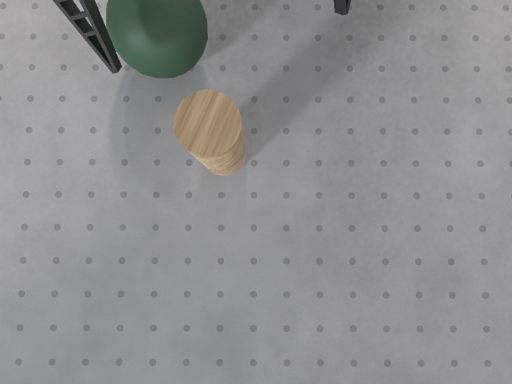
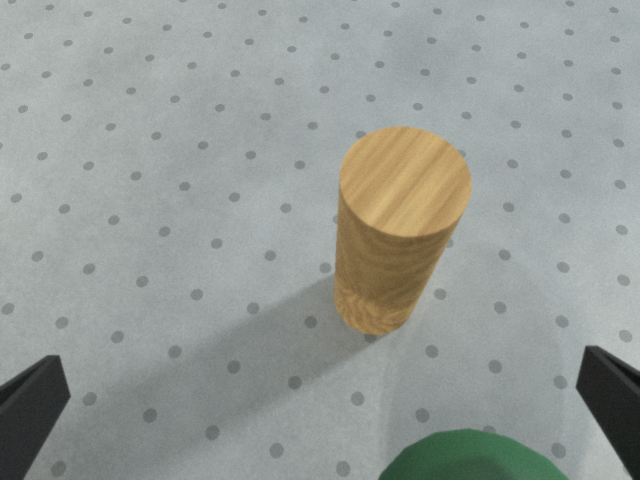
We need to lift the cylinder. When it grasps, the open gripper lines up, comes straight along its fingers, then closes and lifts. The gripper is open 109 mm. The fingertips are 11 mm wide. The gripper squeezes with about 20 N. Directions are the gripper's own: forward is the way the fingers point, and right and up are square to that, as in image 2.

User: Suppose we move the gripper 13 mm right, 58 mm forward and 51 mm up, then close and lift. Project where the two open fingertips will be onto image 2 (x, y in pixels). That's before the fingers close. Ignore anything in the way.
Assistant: (169, 91) and (558, 84)

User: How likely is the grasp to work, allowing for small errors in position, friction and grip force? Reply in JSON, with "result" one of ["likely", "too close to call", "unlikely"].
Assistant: {"result": "unlikely"}

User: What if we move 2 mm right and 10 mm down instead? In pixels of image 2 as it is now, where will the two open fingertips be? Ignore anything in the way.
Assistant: (82, 411) and (578, 402)
